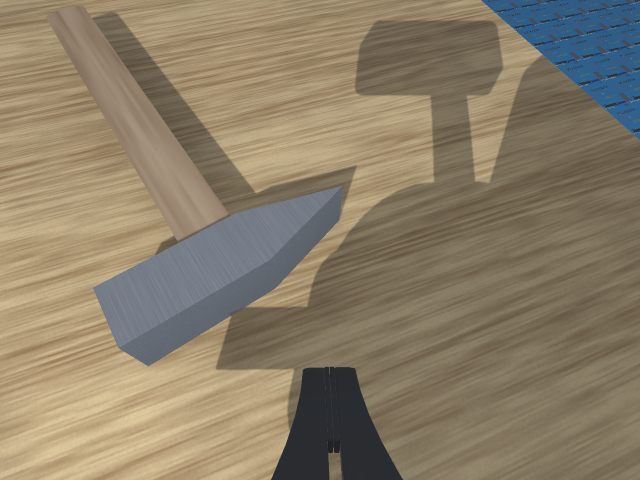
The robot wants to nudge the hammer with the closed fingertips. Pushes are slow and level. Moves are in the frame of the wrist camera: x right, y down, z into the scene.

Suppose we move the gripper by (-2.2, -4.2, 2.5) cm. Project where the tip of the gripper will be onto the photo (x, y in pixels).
(264, 224)

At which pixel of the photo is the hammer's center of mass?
(206, 248)

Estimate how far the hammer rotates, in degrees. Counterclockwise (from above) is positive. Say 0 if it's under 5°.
21

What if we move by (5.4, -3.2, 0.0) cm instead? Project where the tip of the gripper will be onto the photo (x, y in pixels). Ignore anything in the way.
(521, 256)
